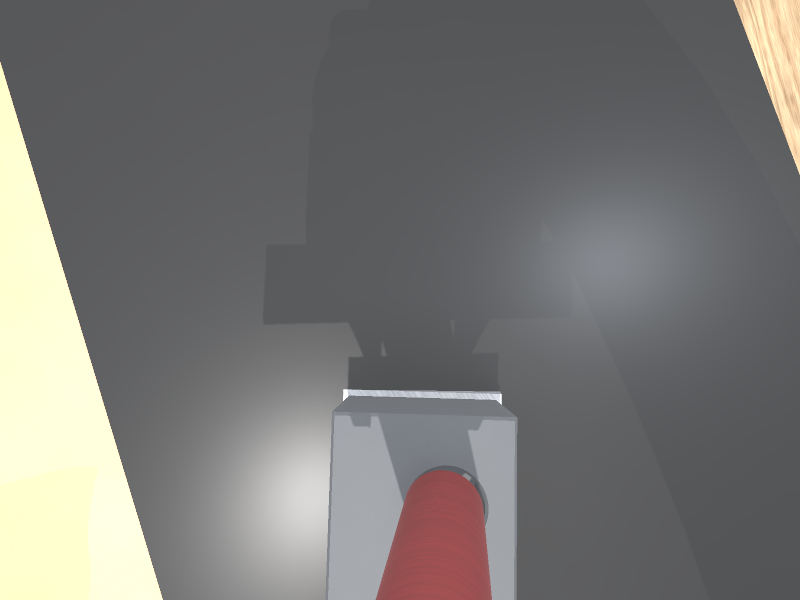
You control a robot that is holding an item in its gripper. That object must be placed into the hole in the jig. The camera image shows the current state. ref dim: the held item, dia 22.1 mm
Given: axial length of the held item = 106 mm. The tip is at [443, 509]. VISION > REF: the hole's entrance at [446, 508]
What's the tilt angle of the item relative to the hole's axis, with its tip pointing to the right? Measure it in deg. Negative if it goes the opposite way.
7
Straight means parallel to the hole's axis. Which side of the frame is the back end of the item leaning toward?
Left
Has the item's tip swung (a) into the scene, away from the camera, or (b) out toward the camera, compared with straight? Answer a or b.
b
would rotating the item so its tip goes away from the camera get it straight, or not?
yes
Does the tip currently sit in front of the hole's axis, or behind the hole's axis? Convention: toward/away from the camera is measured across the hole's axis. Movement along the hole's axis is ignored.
in front
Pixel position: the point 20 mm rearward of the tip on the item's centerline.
[439, 549]
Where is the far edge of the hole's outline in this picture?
[453, 548]
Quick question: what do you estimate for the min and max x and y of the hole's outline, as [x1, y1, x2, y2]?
[408, 468, 485, 548]
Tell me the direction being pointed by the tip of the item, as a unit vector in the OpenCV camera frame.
[0.14, 0.00, 0.99]
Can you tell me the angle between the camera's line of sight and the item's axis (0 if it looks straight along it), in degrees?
25
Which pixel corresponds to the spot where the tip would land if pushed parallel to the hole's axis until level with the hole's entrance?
[442, 504]
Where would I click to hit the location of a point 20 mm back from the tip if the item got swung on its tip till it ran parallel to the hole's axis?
[448, 543]
